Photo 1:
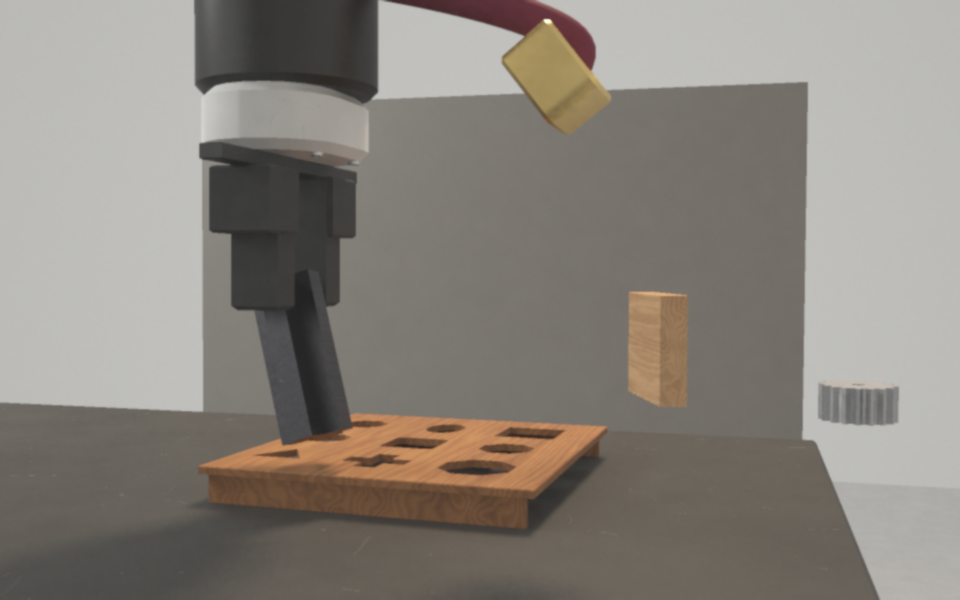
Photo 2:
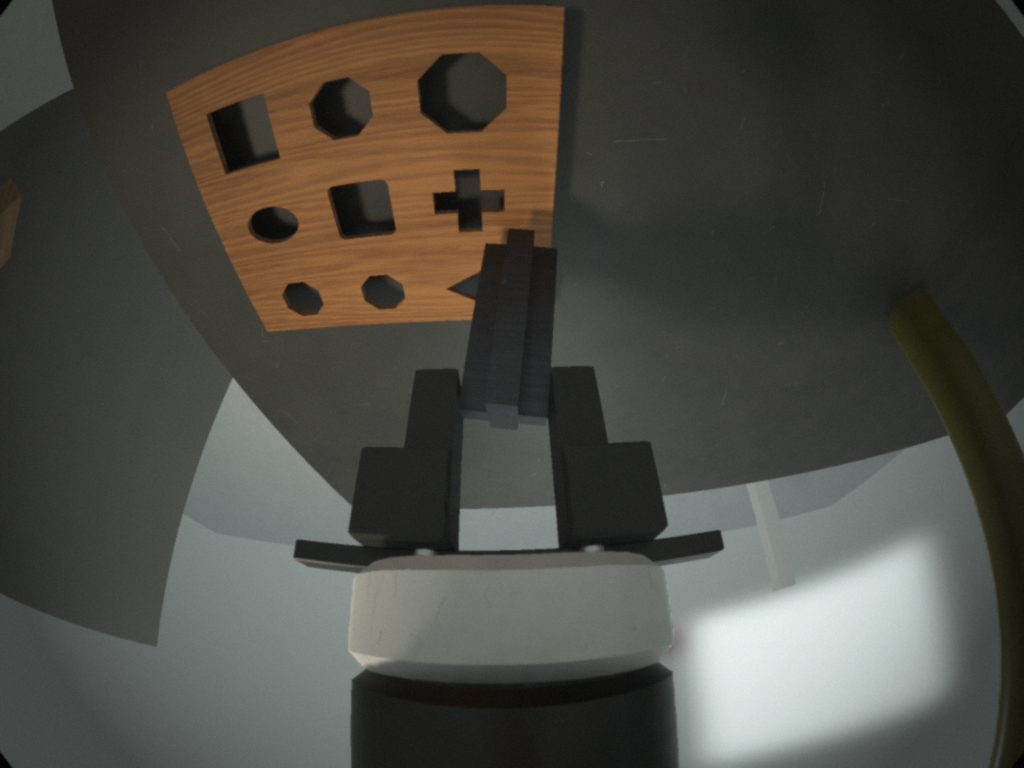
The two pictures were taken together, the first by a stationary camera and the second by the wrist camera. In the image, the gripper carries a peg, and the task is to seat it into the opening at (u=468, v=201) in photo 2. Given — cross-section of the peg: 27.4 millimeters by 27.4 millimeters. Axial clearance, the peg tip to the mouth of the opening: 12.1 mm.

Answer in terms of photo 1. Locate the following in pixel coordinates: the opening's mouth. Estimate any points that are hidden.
(376,460)
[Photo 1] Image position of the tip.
(317,436)
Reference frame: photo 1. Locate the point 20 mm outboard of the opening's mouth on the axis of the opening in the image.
(377,412)
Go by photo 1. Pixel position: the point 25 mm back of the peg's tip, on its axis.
(304,376)
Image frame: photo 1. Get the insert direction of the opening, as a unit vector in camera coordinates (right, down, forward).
[0.00, 1.00, 0.03]
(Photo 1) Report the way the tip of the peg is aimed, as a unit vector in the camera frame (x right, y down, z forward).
[0.24, 0.96, -0.17]
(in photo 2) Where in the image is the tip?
(521,253)
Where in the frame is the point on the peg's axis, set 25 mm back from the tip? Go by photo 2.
(515,306)
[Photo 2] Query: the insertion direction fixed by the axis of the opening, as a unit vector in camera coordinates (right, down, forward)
[-0.03, -0.79, 0.62]
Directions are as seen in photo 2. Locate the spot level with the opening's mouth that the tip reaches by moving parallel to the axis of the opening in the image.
(519,237)
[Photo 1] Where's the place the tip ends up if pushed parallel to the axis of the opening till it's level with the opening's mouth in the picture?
(317,467)
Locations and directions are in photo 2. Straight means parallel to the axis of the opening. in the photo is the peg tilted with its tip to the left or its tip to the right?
right
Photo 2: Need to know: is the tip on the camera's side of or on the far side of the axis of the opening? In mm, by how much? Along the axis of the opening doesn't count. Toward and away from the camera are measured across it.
16.4 mm to the far side
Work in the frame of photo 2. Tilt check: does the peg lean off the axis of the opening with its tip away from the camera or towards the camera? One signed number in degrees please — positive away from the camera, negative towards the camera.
-17
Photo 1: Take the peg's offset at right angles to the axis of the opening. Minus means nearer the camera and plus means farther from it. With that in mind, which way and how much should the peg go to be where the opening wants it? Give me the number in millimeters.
+11.0 mm
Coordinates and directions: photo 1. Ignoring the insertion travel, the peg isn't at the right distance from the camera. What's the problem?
It's too close to the camera.
